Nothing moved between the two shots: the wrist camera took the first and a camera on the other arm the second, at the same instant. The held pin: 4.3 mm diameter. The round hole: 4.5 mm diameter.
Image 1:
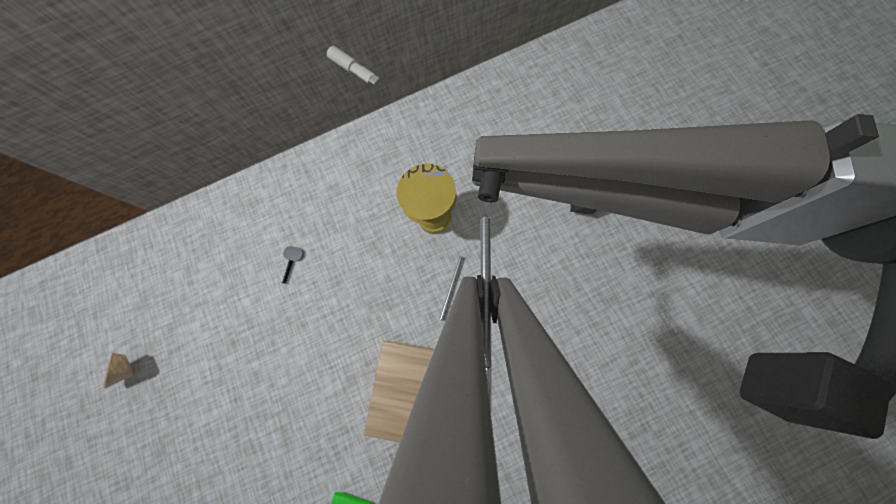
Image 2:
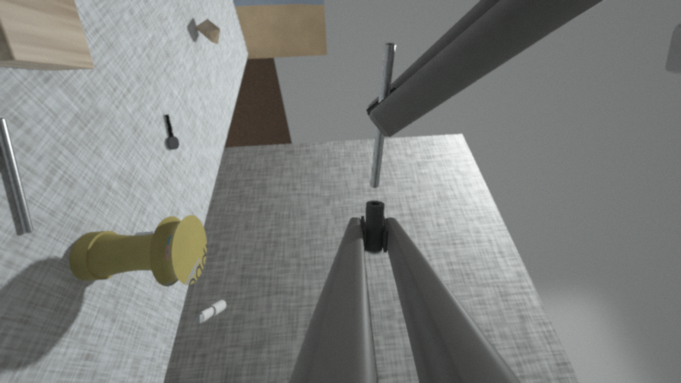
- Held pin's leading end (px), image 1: (485, 217)
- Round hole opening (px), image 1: (487, 198)
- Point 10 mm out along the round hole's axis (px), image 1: (483, 219)
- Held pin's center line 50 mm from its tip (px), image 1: (486, 336)
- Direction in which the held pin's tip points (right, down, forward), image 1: [0.03, -0.94, 0.34]
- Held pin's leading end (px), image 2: (374, 186)
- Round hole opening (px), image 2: (375, 203)
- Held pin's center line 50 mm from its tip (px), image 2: (386, 75)
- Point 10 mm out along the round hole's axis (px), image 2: (375, 184)
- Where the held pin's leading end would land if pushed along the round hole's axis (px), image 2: (373, 204)
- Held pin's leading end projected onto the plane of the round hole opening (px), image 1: (489, 199)
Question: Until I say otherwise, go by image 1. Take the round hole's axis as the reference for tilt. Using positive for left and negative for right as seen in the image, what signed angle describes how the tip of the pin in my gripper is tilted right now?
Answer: 9.9°
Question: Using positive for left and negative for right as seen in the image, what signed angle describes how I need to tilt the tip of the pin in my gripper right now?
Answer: -9.9°
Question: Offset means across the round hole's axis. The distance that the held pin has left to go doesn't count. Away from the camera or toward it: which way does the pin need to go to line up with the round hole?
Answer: toward
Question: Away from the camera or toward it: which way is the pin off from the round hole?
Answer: away
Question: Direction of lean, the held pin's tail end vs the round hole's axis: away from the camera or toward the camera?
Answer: Toward
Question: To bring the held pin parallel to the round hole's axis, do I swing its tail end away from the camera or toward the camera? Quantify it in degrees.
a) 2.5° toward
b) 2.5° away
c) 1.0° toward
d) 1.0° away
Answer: b
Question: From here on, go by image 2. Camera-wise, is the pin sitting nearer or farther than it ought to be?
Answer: nearer
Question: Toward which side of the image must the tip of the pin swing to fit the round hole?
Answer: Right
